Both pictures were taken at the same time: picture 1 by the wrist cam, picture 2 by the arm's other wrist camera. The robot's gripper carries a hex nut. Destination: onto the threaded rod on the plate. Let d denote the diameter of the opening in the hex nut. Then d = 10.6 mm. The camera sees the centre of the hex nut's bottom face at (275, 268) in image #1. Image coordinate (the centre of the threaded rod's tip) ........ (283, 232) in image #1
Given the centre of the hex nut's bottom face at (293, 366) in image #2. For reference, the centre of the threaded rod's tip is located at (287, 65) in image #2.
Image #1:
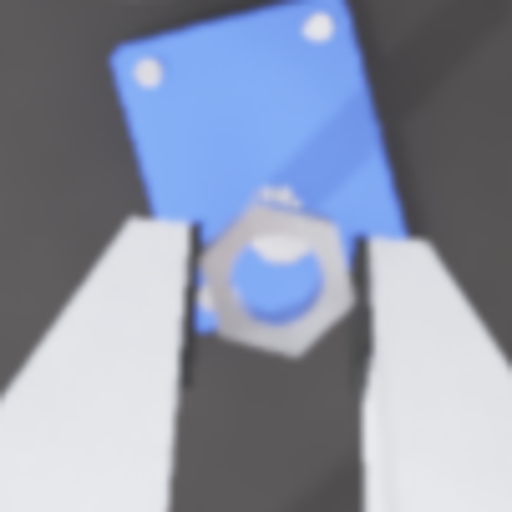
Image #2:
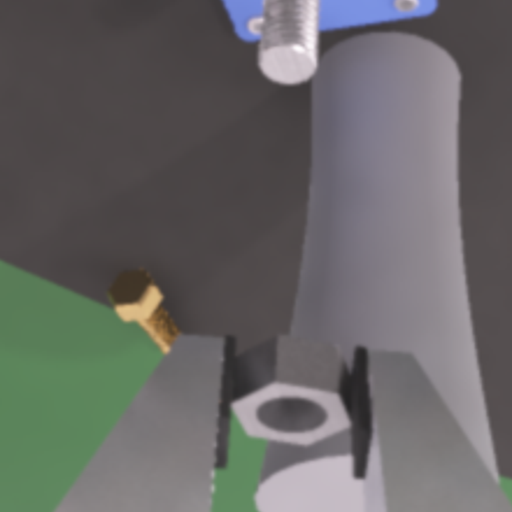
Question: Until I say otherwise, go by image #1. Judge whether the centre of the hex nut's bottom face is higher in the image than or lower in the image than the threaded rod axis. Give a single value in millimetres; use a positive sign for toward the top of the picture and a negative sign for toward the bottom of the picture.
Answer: +0.5
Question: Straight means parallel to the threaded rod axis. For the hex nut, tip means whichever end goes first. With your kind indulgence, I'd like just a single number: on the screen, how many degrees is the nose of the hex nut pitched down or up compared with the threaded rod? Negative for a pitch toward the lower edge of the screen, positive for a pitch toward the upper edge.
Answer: +4.3°
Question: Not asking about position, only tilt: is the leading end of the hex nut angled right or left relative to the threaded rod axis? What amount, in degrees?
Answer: right, 0.4°
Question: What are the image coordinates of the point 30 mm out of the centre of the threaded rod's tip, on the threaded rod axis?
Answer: (293, 250)
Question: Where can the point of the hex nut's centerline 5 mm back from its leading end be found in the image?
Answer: (276, 275)
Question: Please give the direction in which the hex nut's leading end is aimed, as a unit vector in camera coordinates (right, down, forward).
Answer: [-0.05, -0.19, 0.98]
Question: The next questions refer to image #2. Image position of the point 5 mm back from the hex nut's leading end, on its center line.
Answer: (292, 394)
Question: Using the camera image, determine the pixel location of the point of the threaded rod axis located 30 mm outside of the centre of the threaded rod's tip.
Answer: (278, 212)
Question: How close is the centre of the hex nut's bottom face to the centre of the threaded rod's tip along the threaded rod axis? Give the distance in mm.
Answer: 57.4 mm
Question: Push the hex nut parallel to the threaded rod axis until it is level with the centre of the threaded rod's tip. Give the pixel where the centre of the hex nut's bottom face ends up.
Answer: (309, 68)
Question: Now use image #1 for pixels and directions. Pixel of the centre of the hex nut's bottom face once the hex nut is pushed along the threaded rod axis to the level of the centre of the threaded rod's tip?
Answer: (259, 229)
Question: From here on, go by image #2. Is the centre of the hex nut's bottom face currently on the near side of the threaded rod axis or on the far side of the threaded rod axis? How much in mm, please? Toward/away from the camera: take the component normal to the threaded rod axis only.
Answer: far side, 0.3 mm
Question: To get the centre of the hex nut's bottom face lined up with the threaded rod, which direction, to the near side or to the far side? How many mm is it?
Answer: near side, 0.3 mm
